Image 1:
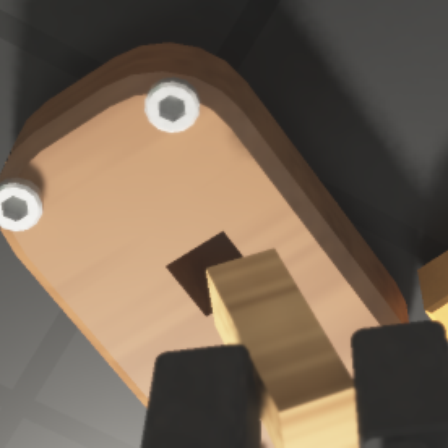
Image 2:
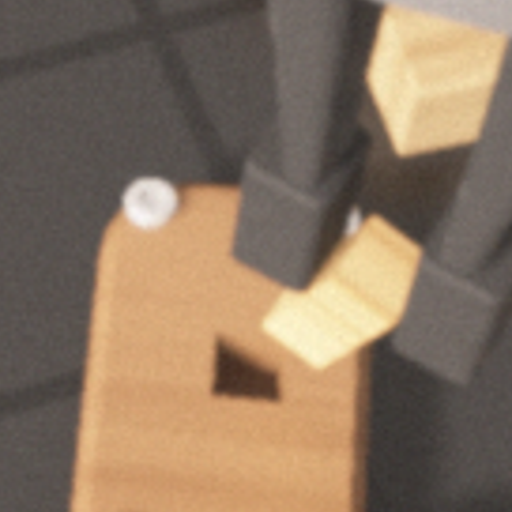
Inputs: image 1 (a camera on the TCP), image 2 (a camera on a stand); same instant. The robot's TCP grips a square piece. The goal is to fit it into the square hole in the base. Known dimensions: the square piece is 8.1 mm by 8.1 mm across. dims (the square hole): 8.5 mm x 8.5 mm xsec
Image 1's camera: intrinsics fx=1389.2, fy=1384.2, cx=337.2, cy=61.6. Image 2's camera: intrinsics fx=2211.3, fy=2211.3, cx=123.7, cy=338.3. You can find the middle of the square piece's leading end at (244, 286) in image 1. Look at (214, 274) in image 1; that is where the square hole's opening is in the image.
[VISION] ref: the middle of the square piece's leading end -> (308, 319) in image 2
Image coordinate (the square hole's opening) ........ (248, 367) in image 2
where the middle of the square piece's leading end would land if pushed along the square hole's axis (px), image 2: (297, 363)
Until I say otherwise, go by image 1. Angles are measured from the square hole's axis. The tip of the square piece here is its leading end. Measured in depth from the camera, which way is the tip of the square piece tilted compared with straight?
Toward the camera
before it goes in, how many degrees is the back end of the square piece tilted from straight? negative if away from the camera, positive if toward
-4.4°
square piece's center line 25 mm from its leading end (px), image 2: (383, 269)
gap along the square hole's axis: 10.7 mm
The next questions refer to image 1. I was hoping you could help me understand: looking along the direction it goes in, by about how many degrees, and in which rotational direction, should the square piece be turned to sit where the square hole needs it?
26.7° counterclockwise
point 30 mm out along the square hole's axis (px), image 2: (275, 235)
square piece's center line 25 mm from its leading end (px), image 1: (321, 429)
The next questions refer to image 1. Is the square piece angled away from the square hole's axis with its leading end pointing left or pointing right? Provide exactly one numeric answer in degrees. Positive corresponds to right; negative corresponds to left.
-19.6
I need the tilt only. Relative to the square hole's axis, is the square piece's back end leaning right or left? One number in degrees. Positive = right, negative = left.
19.6
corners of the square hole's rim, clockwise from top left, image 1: (165, 266), (223, 230), (263, 282), (206, 317)
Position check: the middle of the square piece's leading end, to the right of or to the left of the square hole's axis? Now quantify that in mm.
right, 3.6 mm
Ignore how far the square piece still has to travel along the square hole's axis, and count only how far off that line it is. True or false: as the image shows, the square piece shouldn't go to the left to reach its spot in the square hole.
False
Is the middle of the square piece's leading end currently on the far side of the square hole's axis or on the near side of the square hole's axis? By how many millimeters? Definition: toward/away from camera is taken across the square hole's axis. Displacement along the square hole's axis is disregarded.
near side, 4.7 mm
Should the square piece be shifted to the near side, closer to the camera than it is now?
No
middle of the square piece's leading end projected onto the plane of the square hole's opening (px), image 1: (247, 242)
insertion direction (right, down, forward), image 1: [-0.03, -0.35, 0.94]
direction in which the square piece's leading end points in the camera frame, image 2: [-0.23, 0.20, 0.95]
